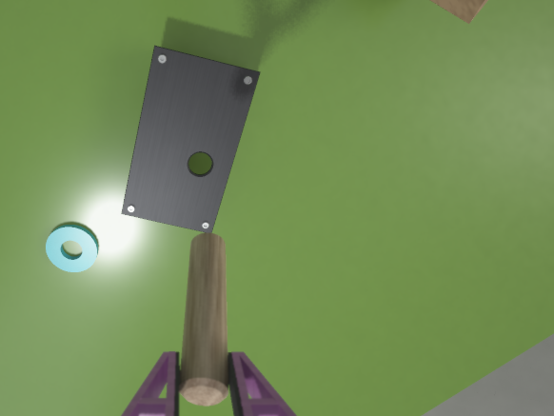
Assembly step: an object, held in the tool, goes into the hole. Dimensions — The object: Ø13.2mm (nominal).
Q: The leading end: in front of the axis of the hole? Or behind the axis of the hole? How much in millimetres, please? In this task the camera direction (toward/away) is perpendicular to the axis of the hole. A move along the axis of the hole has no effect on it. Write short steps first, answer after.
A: Leading end at (208, 243), hole at (200, 164)
Gap along the axis ≈ 89.1 mm
Pushed straight in, it lands at (199, 172)
Its miss has a component of 7.4 px away from the viewer
Scale that way ≈ 1.64 px/mm
Offset = 7.4 / 1.64 = 4.5 mm
Final answer: 4.5 mm behind

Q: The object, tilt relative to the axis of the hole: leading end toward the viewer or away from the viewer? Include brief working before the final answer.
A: If it were straight, the object would be seen about 28° from end-on
It's seen about 43° from end-on
Its rear end leans 43 - 28 = 15° away from the viewer, so its leading end points toward the viewer
Final answer: toward

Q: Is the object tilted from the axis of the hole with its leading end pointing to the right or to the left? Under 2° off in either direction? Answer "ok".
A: right
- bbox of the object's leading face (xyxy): [194, 233, 221, 253]
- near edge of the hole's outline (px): (198, 153)
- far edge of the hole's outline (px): (201, 175)
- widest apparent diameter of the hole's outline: 23 px
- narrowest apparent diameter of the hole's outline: 22 px
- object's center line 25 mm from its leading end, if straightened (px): (212, 280)
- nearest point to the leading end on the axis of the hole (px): (209, 232)
